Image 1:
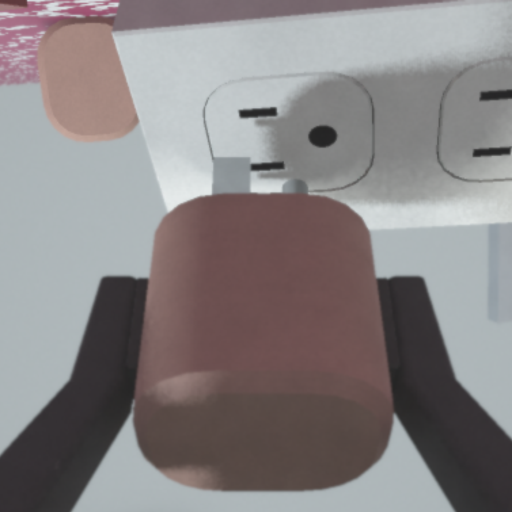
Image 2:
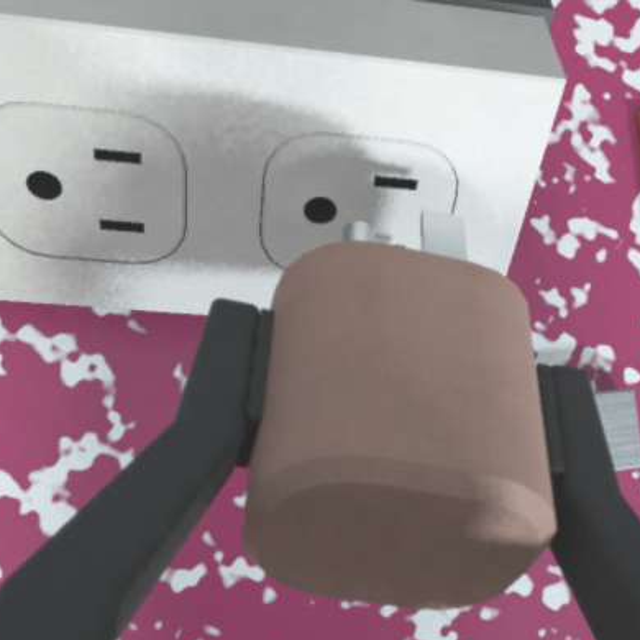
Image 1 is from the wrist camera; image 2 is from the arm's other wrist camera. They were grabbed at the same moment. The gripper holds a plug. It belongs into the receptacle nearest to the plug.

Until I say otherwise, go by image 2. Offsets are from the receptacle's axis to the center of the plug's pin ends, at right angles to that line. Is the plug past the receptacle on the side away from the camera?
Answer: No
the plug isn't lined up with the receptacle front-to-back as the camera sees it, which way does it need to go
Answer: back, away from the camera
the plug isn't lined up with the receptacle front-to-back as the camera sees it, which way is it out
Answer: forward, toward the camera
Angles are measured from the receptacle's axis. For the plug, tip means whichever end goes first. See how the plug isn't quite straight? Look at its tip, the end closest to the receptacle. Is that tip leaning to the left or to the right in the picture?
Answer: Right
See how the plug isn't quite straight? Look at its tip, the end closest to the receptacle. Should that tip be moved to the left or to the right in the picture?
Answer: Left
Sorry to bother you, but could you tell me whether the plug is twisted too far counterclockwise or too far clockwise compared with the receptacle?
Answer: Clockwise
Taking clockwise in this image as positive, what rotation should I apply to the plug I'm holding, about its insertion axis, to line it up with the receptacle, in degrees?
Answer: -7°
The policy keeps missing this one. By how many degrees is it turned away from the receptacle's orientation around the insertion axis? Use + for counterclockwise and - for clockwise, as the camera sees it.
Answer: -7°
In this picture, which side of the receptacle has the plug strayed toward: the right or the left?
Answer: It has strayed toward the right.
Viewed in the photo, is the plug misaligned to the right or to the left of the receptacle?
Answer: Right
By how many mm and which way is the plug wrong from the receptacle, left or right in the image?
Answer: 5.6 mm right
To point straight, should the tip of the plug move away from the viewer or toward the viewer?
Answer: away
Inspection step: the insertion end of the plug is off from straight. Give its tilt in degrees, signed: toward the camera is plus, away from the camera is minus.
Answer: 3°
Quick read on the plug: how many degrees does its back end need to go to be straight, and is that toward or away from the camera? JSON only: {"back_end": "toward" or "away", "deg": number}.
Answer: {"back_end": "toward", "deg": 3}
